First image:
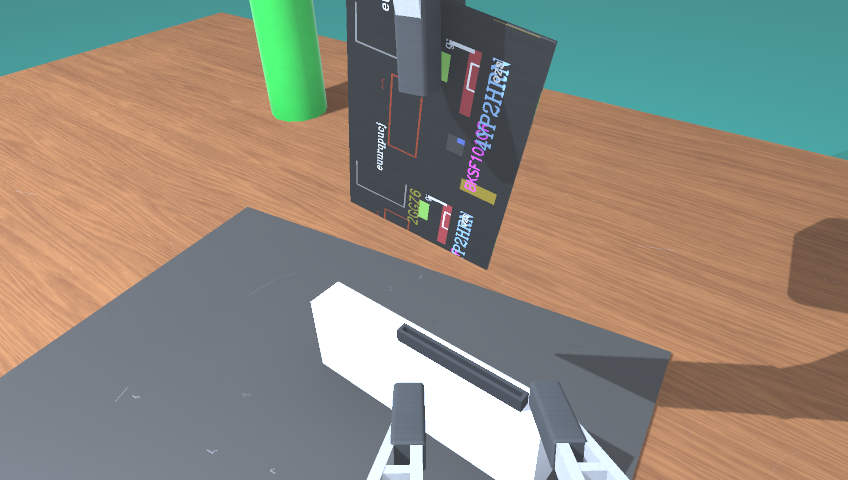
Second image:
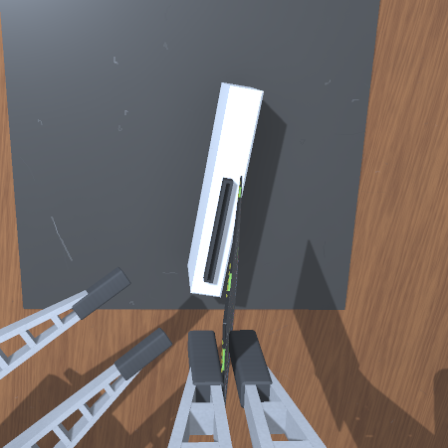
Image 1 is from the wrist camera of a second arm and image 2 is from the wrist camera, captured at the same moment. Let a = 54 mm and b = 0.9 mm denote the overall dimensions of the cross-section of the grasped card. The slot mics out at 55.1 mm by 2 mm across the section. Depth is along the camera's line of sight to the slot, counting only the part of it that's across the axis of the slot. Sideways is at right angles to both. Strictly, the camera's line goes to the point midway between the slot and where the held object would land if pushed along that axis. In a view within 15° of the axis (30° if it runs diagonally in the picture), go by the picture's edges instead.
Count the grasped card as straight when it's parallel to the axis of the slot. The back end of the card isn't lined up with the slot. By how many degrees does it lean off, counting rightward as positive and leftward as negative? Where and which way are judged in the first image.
+7°
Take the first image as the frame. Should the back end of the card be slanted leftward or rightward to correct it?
It should be slanted leftward.
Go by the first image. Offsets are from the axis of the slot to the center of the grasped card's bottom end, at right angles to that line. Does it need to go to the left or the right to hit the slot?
right
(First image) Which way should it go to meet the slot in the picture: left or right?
Right
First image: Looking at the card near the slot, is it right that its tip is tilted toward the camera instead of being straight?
No
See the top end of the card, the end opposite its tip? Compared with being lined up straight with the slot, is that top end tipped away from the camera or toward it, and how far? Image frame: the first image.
Toward the camera, 16 degrees.
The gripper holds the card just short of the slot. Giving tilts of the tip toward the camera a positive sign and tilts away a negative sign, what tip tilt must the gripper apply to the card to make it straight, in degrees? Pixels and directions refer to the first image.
+16°
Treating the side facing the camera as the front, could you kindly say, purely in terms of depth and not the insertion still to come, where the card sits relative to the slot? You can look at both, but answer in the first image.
Behind it
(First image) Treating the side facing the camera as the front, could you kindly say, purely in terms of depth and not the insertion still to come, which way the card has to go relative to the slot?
Toward the front
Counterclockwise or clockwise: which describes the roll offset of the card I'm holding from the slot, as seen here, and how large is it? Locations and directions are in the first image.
Counterclockwise, 10°.
